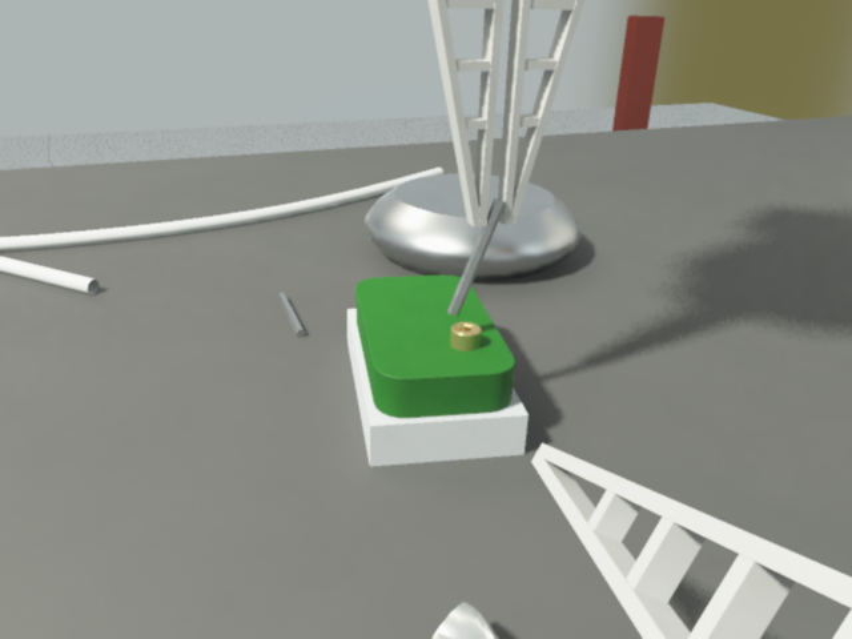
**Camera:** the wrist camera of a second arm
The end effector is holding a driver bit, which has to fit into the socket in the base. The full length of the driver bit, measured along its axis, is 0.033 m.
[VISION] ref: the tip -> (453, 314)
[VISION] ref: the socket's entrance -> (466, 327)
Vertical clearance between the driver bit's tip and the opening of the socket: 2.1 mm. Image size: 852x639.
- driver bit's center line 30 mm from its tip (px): (495, 211)
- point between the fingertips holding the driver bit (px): (491, 222)
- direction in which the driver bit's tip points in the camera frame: [-0.35, 0.87, 0.33]
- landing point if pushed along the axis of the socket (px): (452, 321)
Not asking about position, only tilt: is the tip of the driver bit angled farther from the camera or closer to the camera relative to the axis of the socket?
closer
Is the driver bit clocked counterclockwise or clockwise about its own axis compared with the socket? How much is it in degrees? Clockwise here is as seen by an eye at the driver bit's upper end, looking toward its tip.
Hard to tell from this view: somewhere between 1.0 degrees clockwise and 50.0 degrees counterclockwise. A closer look or another angle would help.
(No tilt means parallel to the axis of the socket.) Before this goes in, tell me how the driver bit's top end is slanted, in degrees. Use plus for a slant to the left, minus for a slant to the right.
-18.5°
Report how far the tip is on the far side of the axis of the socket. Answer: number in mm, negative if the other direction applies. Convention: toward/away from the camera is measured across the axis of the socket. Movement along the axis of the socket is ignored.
3.8
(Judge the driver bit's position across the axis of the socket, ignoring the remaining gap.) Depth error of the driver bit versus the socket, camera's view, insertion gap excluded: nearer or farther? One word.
farther
